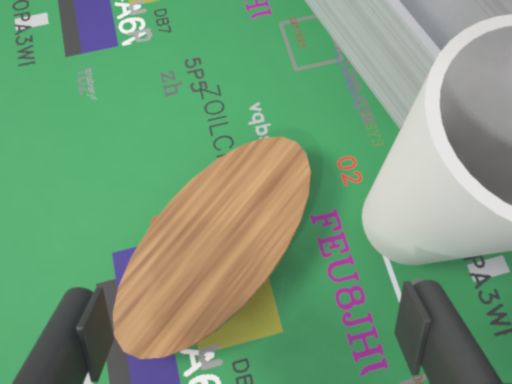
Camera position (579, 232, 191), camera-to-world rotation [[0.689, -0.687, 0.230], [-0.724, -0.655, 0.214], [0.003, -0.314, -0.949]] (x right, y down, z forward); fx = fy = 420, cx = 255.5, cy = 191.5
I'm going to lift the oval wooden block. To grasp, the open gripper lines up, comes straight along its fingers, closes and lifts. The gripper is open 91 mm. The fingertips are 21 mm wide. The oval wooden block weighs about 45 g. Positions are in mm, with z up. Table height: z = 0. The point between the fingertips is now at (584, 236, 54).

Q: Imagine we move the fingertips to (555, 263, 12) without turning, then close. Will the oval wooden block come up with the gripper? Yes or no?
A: No

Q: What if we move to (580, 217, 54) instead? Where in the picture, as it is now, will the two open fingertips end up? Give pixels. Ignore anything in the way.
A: (139, 369) and (439, 362)
